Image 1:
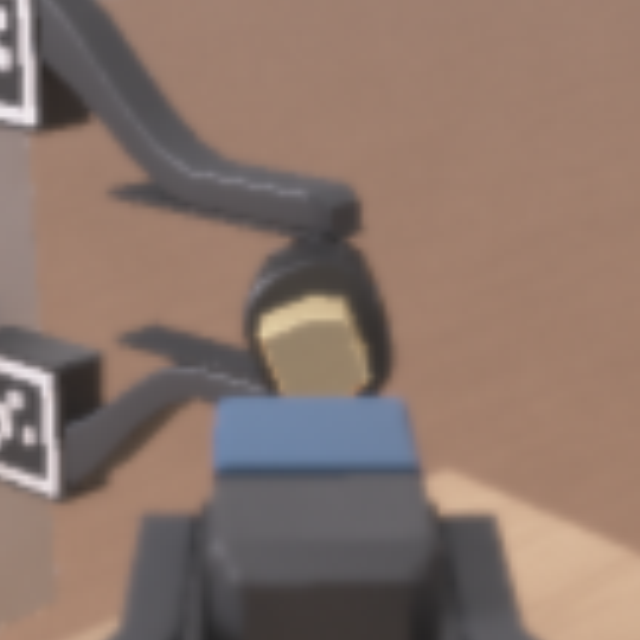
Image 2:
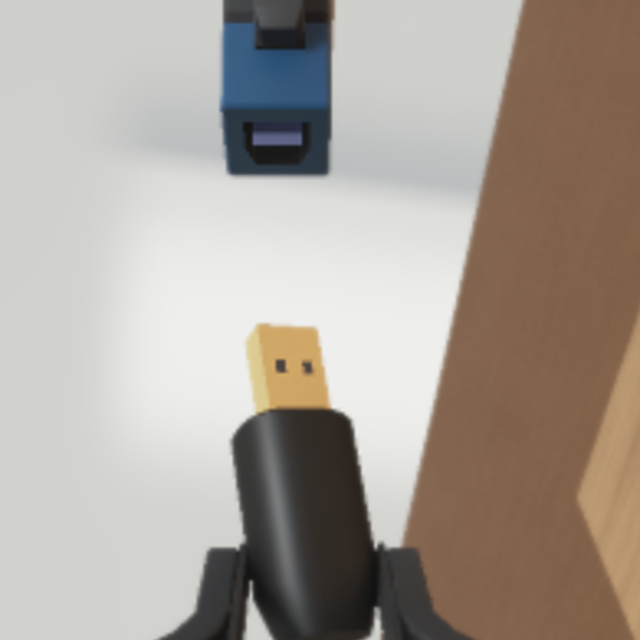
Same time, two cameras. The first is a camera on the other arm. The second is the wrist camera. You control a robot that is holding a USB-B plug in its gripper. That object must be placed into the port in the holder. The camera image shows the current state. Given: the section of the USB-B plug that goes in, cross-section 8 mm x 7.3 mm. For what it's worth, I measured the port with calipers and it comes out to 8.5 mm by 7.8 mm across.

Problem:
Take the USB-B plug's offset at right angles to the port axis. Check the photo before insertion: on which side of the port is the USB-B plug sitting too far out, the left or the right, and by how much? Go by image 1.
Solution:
The right, 1.3 mm
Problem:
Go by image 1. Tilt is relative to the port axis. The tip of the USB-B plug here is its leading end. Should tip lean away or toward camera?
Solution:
away
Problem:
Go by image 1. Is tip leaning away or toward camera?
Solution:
toward
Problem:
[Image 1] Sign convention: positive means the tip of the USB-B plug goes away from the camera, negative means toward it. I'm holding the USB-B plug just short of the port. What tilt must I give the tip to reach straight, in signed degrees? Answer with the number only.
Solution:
8.7
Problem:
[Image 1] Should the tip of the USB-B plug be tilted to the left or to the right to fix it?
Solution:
The tip should be tilted to the right.
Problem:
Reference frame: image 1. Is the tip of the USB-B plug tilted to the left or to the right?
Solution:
The tip is tilted to the left.
